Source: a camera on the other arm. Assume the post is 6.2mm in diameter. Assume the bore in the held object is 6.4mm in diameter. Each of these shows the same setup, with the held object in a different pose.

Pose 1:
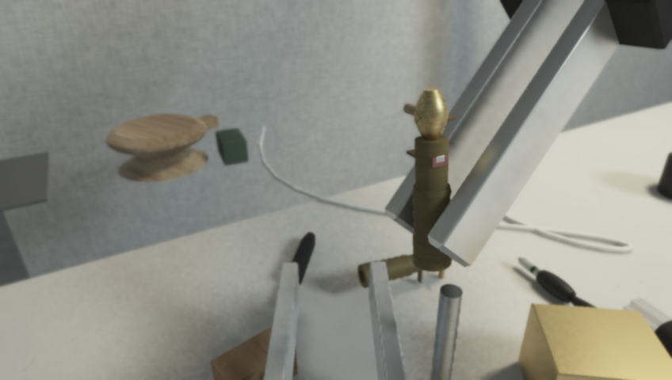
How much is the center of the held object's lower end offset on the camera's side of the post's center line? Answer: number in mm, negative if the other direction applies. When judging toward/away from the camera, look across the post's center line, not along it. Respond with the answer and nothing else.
-8.4
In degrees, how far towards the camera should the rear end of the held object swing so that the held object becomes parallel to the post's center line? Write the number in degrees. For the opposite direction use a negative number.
5
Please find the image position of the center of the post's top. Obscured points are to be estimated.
(451, 290)
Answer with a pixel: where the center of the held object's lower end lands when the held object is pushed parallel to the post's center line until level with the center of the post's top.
(431, 269)

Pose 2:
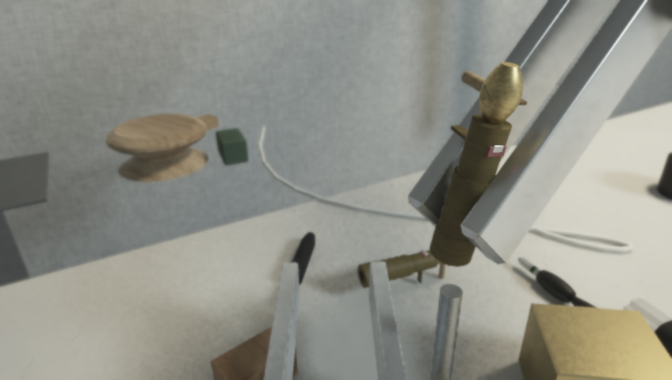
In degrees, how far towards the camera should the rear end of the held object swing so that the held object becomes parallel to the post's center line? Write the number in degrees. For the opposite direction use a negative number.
-1
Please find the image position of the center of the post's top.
(451, 290)
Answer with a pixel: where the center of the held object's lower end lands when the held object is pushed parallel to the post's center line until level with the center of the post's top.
(445, 290)

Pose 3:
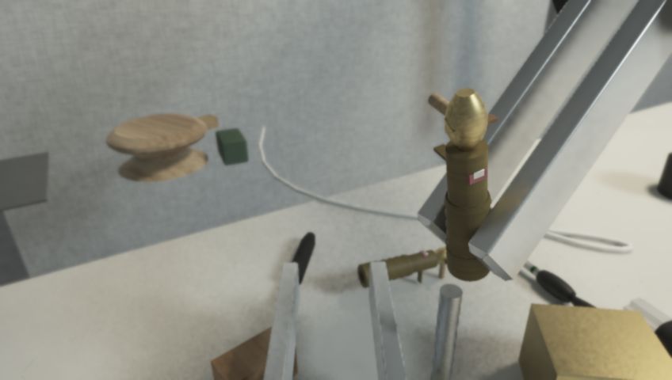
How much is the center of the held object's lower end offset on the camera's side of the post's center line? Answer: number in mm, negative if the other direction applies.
0.9
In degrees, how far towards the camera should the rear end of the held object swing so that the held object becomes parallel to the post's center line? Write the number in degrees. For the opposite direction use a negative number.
-13
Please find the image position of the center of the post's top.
(451, 290)
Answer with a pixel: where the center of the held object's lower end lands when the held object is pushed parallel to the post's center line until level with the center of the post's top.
(464, 295)

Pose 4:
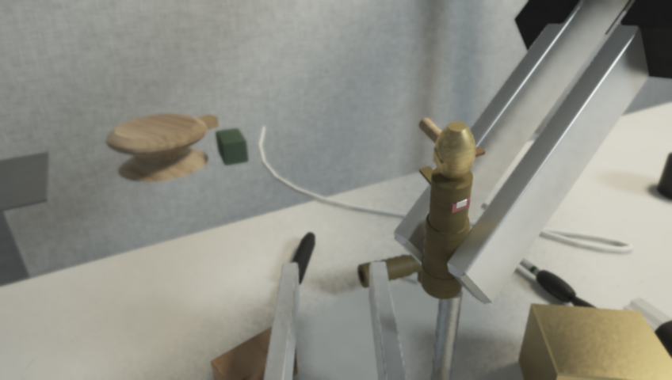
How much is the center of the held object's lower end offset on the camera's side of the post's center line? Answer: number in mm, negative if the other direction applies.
1.8
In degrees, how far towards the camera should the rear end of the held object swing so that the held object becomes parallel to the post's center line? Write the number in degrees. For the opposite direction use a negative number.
-14
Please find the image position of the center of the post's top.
(451, 290)
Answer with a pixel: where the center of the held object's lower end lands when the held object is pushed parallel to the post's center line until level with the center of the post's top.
(440, 293)

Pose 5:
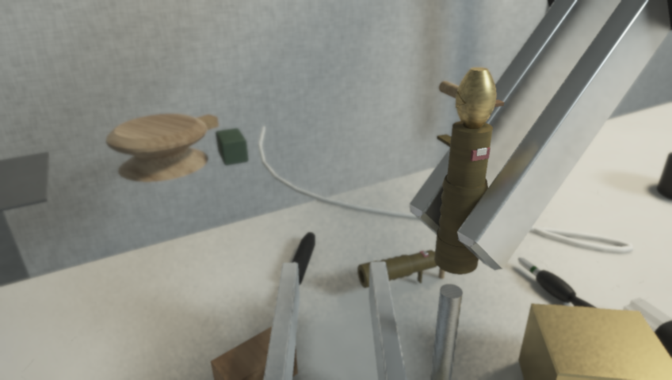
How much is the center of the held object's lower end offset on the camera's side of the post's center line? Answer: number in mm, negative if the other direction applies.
1.5
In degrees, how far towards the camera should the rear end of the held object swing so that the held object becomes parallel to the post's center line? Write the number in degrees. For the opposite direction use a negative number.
0
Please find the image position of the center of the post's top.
(451, 290)
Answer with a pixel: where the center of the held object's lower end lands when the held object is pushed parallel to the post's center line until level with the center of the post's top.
(451, 294)

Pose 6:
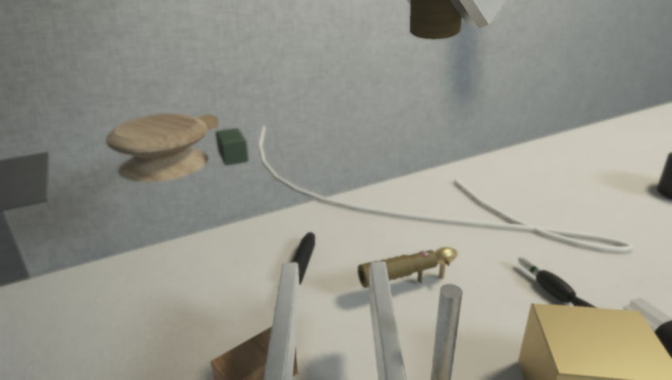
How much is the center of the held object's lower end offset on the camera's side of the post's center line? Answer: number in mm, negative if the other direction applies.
-4.4
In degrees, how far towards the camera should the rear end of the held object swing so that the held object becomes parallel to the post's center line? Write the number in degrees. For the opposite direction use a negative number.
-11
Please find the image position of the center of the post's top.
(451, 290)
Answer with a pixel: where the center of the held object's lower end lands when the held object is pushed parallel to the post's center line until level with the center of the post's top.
(416, 276)

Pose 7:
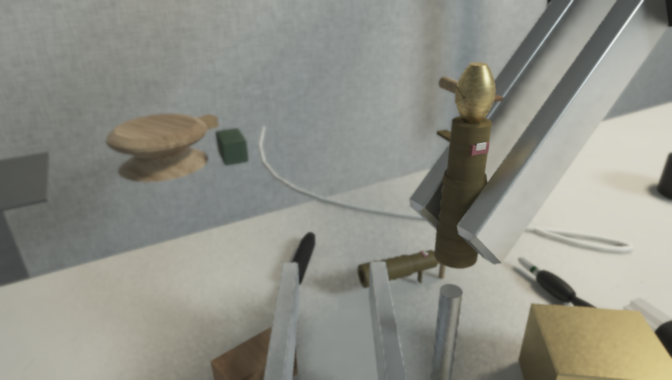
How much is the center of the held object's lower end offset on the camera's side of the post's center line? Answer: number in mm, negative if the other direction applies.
0.0
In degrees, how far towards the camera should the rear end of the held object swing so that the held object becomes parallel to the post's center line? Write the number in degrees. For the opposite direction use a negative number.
0
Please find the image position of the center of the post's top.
(451, 290)
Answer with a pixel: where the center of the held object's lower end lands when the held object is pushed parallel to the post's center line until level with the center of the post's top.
(451, 290)
